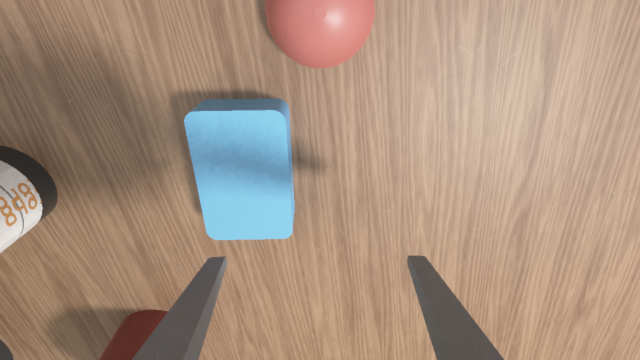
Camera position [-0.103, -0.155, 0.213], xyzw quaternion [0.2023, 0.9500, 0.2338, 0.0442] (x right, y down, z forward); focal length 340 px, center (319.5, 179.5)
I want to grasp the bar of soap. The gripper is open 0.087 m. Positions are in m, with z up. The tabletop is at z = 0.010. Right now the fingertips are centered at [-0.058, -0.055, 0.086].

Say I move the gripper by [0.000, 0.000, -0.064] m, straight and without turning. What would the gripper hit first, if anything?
The bar of soap

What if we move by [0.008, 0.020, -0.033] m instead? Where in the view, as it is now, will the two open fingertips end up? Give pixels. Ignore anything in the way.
[245, 250] and [391, 249]

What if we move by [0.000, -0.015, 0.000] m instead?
[209, 236] and [398, 235]

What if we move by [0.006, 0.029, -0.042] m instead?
[258, 250] and [396, 249]

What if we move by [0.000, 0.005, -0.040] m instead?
[246, 220] and [394, 219]

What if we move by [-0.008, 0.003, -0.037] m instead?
[256, 216] and [407, 215]

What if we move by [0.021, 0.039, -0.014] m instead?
[235, 303] and [386, 301]
